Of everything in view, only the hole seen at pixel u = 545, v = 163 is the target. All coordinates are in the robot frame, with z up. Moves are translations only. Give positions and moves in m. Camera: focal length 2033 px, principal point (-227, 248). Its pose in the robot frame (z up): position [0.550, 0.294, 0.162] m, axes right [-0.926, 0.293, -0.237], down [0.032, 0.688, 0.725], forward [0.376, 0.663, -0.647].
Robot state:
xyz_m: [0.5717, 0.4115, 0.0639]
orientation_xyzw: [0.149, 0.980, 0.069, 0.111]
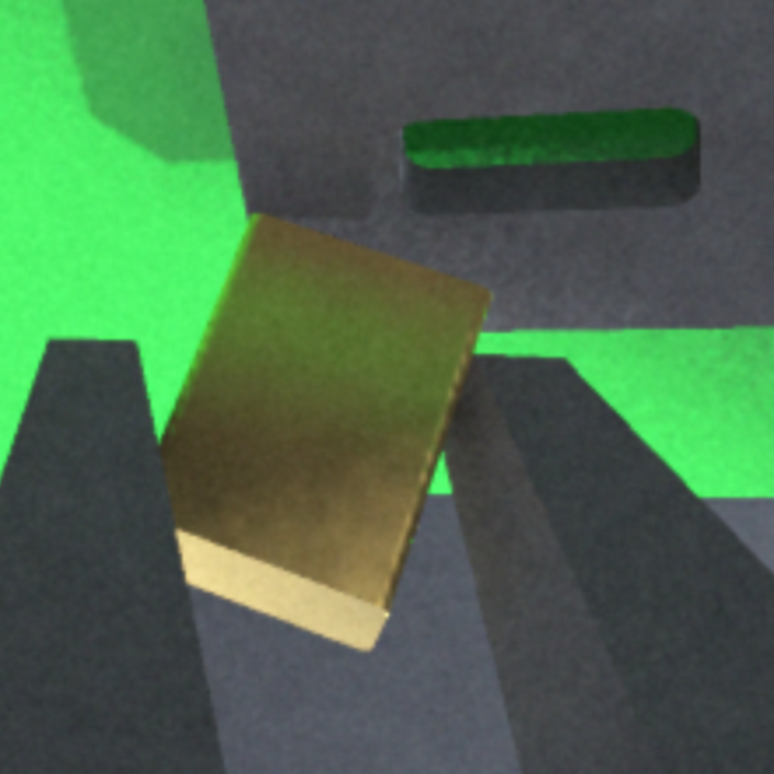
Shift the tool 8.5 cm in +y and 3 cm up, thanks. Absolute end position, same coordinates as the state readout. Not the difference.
[0.5717, 0.4965, 0.0939]
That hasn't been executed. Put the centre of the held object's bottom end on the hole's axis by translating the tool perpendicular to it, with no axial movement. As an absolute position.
[0.5585, 0.4052, 0.0639]
